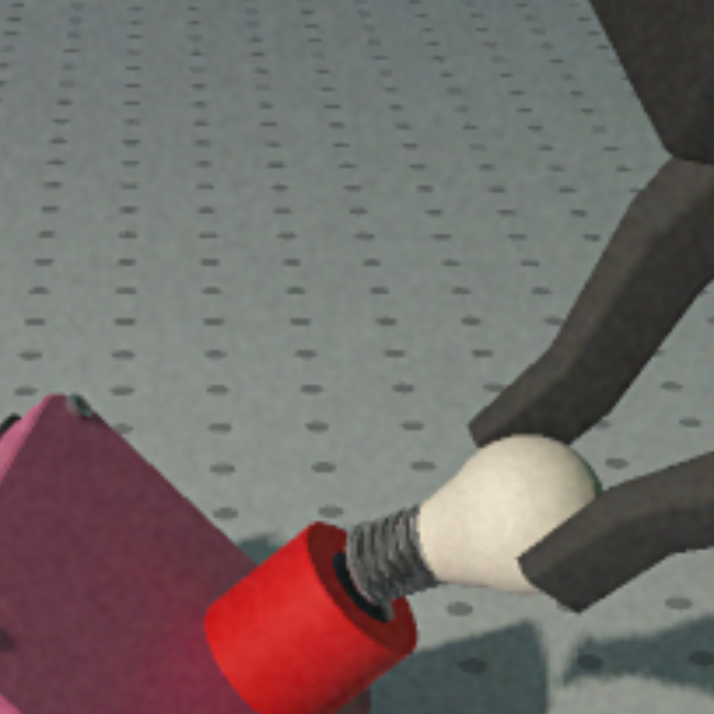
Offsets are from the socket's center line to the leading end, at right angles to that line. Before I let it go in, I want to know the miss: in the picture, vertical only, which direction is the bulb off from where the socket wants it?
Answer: Up

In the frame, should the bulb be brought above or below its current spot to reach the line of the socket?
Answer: Below

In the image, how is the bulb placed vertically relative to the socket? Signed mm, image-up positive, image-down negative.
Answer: +3 mm

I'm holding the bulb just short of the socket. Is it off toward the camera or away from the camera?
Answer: It's off toward the camera.

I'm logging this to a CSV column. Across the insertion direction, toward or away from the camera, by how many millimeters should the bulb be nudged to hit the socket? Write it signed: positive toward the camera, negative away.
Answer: -6

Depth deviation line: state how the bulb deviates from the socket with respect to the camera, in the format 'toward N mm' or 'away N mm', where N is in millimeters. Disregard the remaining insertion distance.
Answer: toward 6 mm

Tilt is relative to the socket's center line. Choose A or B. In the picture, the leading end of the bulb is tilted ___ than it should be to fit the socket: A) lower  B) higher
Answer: B

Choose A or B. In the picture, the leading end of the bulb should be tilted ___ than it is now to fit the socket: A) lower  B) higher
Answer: A

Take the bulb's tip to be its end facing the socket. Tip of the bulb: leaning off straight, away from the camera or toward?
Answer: Away

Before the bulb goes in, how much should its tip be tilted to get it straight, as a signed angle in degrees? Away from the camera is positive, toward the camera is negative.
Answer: -6°

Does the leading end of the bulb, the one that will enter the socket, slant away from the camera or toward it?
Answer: away
